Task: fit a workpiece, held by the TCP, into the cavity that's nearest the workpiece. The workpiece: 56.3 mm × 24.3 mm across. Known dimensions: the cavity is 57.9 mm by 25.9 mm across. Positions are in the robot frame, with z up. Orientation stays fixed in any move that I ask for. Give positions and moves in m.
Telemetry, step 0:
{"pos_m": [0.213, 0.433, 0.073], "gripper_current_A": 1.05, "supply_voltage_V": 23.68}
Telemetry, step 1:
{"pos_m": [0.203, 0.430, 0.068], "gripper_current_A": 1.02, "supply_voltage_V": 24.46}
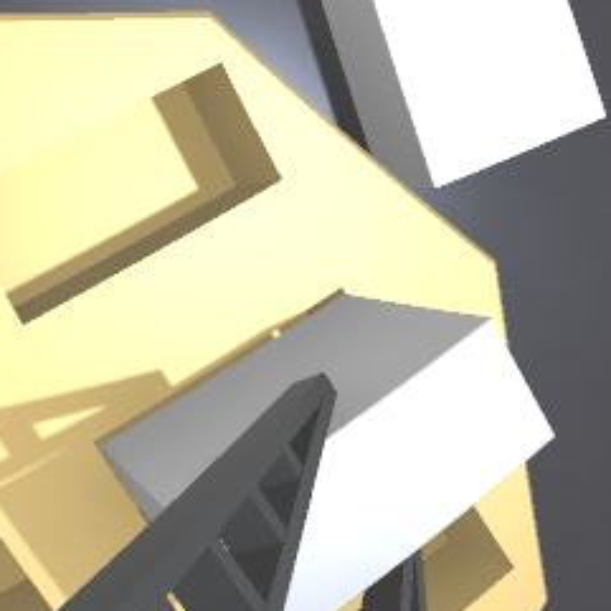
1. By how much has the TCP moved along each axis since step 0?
[-0.010, -0.003, -0.005]
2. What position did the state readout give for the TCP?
[0.203, 0.430, 0.068]
